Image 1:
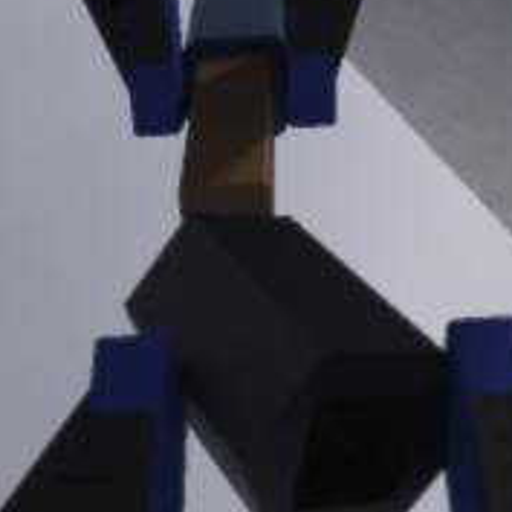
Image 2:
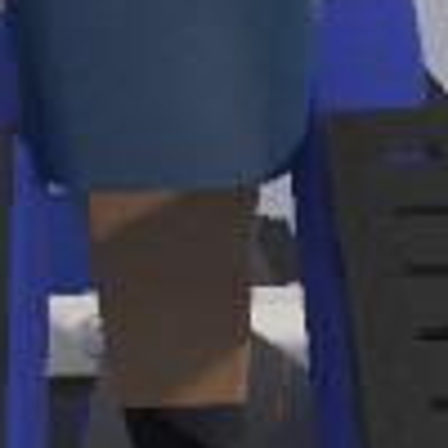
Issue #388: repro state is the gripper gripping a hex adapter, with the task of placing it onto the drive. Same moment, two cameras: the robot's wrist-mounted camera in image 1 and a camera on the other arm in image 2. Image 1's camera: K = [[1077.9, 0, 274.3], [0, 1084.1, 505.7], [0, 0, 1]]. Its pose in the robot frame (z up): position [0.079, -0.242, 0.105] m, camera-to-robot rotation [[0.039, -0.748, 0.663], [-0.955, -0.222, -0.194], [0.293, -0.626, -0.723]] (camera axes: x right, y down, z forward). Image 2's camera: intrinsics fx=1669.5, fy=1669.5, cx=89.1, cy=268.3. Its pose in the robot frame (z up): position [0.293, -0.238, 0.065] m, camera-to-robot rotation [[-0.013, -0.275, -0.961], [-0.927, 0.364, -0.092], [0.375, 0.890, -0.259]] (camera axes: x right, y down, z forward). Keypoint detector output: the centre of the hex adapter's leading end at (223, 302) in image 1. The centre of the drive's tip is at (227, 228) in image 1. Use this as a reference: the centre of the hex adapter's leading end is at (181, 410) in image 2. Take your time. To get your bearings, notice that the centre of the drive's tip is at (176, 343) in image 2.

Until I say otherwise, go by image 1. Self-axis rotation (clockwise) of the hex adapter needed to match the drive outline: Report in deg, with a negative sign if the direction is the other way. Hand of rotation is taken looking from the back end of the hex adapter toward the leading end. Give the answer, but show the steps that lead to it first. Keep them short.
Across its leading end, its midline runs from (208, 385) to (239, 212)
Matched to the drive, that would run from (231, 381) to (214, 215)
So it's rolled about 16° clockwise
So: -16

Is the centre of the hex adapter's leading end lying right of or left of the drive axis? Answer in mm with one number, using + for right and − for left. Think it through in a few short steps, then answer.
Leading end at (223, 302), drive at (227, 228)
Gap along the axis ≈ 15.2 mm
Pushed straight on, it lands at (228, 227)
Its miss has a component of 1.3 px right
Scale that way ≈ 9.57 px/mm
Offset = 1.3 / 9.57 = 0.1 mm
So: +0.1

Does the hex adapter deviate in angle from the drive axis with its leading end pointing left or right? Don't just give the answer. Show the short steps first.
Leading end at (223, 302)
20 mm back along its center line: (318, 409)
If it were straight, that would be at (214, 432)
The difference has a component of 102.7 px right
At about 12.42 px/mm, that's 102.7 / 12.42 = 8.3 mm
Its back end leans asin(8.3 / 20) = 25° that way, so its leading end points left
So: left

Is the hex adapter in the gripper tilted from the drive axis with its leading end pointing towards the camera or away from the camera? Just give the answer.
away

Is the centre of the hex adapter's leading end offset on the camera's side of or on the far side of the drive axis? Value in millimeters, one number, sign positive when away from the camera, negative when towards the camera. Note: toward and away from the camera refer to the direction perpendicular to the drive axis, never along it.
-0.1
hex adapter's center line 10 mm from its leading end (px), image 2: (232, 443)
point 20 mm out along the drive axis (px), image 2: (180, 427)
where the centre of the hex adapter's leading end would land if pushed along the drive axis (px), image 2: (178, 343)

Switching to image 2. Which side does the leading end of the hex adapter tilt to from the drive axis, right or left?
left

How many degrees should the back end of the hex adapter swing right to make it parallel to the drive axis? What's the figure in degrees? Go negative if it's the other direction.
-25
